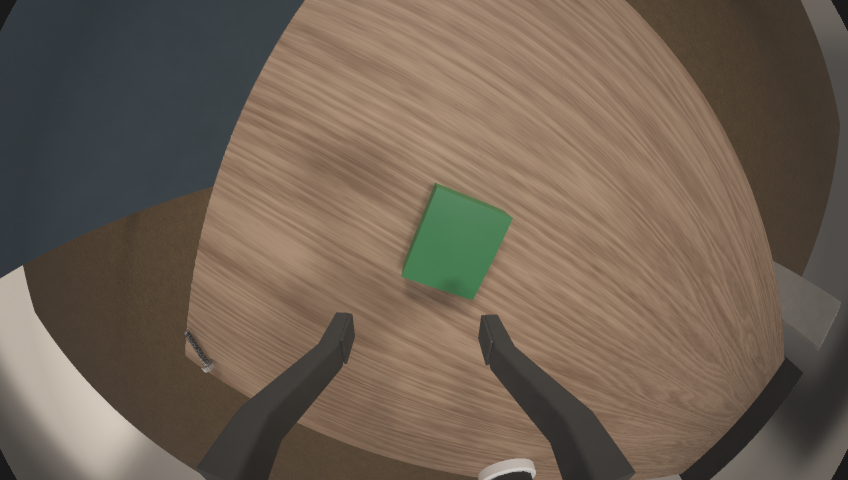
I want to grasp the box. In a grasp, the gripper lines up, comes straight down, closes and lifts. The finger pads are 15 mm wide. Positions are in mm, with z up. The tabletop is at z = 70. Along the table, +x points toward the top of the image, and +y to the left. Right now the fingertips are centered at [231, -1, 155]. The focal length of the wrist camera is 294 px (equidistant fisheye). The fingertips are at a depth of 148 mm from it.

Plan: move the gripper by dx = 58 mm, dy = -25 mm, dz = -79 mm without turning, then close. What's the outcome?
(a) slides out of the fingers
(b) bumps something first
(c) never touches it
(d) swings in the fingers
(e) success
a

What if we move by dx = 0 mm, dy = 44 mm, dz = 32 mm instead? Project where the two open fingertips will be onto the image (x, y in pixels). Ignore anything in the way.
[255, 356] and [391, 371]

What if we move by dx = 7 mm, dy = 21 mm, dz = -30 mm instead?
[328, 286] and [436, 288]
